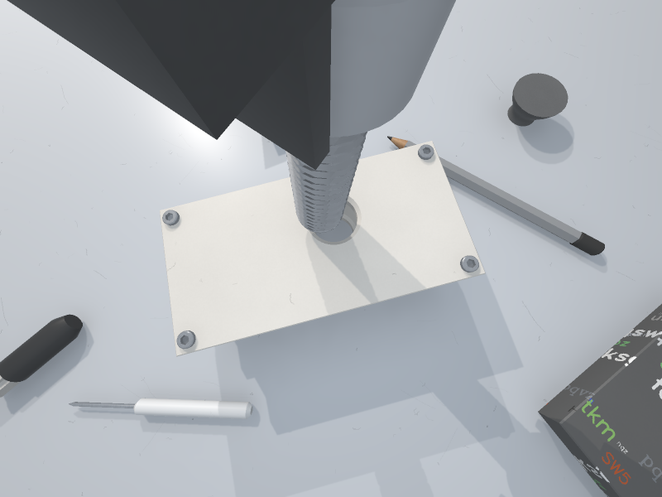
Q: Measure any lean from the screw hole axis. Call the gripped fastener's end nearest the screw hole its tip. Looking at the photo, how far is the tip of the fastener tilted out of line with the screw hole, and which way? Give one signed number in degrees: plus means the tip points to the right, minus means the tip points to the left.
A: -5°

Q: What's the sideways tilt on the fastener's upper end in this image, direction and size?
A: Right, 5°

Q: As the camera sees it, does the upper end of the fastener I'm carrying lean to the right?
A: Yes

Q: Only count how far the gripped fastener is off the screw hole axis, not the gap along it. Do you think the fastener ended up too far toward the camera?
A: No

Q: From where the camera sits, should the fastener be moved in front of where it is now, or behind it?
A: in front

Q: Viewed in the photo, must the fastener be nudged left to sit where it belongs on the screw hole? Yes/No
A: No

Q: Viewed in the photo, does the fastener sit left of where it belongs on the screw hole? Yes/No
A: Yes

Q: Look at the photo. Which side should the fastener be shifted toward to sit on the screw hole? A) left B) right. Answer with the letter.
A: B
